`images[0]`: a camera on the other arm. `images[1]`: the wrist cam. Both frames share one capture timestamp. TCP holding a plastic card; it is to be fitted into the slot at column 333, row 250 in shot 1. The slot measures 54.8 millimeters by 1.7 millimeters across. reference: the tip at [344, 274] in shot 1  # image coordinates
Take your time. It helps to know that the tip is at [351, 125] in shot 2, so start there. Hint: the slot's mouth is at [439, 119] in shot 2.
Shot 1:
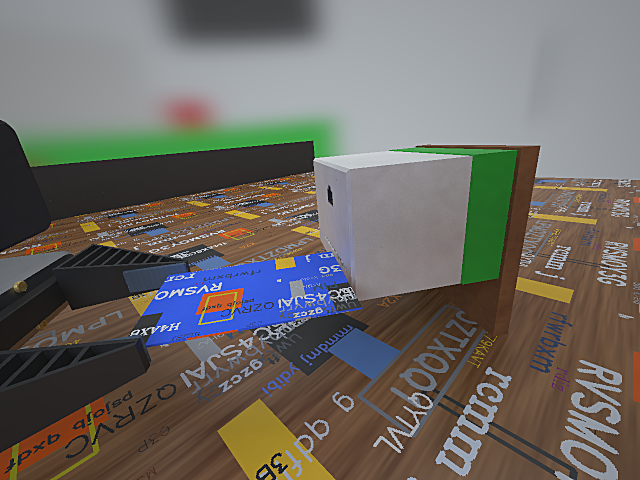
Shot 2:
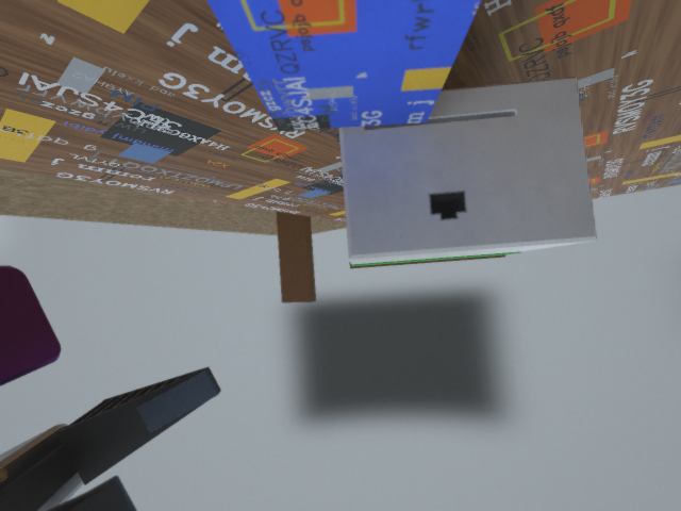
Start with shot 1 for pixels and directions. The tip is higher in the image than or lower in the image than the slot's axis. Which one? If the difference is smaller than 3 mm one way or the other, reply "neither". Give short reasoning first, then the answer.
Tip at [344, 274], slot at [333, 250]
Gap along the axis ≈ 2.4 mm
Pushed straight in, it lands at [349, 273]
Its miss has a component of 25.7 px toward the bottom of the picture
Scale that way ≈ 1.92 px/mm
Offset = 25.7 / 1.92 = 13.4 mm
Answer: lower
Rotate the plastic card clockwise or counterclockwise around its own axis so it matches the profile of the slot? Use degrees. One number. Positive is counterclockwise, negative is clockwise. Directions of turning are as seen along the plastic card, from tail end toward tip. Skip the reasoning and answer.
+2
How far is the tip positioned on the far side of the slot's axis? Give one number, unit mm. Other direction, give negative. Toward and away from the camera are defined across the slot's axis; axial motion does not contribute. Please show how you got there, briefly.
Shot 1: tip at [344, 274], slot at [333, 250]
Shot 2: tip at [351, 125], slot at [439, 119]
Let g be the gap along the axis, d the offset away from shot 1's camera, and s the offset downward in shot 1
s ≈ 13.4 mm
In shot 1 it looks -3.0 mm out along the axis: 0.98 g + 0.18 d - 0.01 s = -3.0
In shot 2 it looks -14.0 mm out along the axis: 0.48 g + 0.73 d + 0.48 s = -14.0
Solving: g = 2.5 mm, d = -29.6 mm
Answer: -29.6
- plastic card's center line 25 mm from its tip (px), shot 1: [291, 283]
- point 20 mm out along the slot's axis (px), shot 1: [299, 255]
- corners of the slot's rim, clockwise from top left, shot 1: [325, 234], [345, 267], [346, 270], [325, 237]
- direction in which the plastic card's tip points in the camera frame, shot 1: [0.98, -0.14, 0.14]
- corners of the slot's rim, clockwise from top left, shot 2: [366, 124], [513, 110], [514, 114], [367, 129]
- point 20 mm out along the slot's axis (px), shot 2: [456, 88]
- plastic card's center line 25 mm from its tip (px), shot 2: [350, 85]
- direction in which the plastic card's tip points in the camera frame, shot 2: [0.05, 0.06, 1.00]
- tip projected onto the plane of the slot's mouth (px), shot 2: [352, 128]
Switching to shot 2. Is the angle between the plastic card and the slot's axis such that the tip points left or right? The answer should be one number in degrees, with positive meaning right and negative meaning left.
0
